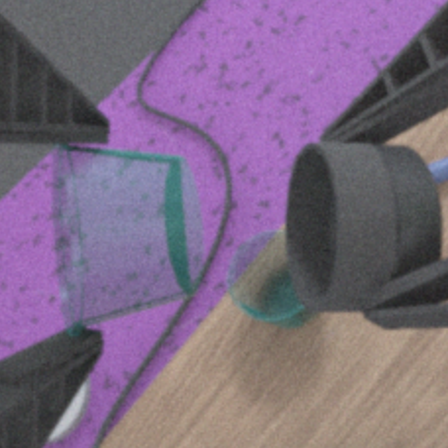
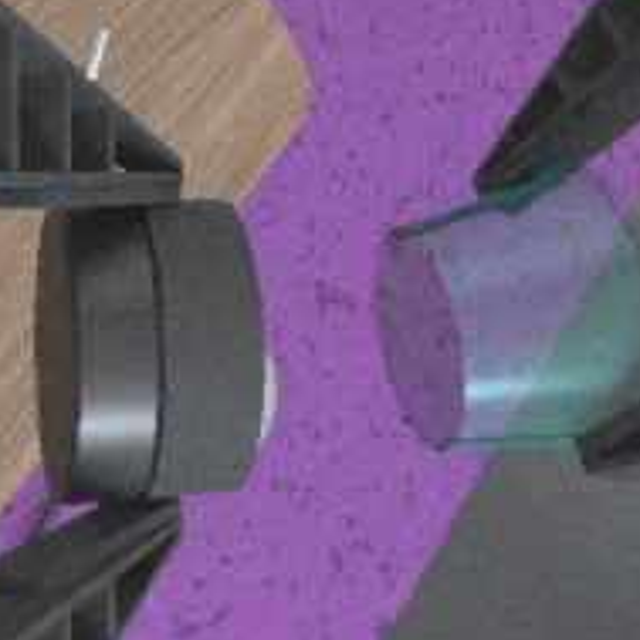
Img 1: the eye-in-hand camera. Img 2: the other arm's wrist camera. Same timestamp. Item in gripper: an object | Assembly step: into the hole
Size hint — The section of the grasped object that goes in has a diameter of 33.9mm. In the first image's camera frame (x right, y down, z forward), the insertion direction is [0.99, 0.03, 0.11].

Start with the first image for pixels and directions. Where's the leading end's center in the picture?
(183, 225)

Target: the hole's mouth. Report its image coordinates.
(309, 226)

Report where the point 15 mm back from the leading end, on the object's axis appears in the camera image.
(122, 231)

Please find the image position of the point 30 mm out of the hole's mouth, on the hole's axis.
(187, 224)

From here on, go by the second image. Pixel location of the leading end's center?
(415, 338)

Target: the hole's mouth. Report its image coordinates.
(222, 343)

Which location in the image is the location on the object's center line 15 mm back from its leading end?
(505, 321)

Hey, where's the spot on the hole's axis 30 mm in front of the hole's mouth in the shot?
(418, 334)

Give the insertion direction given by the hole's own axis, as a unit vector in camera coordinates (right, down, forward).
[-0.95, 0.00, -0.31]

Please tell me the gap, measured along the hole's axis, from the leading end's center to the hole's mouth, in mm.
30.5

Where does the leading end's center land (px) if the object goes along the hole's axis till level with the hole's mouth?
(219, 347)

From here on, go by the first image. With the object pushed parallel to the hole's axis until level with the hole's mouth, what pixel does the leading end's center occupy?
(306, 227)

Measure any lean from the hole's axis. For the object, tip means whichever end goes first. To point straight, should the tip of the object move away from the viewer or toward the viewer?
toward

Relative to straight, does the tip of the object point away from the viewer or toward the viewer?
away

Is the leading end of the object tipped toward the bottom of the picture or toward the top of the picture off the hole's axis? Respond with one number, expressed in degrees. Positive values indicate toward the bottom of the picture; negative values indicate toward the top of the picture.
-5.8

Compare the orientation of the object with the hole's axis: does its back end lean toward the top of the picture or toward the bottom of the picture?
down

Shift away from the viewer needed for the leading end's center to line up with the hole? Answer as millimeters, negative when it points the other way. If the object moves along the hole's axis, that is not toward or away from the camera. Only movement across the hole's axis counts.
-2.1

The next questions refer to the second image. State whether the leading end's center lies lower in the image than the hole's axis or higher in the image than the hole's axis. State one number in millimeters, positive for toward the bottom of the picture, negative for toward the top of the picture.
0.6

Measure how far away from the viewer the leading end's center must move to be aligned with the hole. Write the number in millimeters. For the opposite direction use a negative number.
-2.1

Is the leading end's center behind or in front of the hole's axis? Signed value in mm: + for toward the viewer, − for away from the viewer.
-2.1
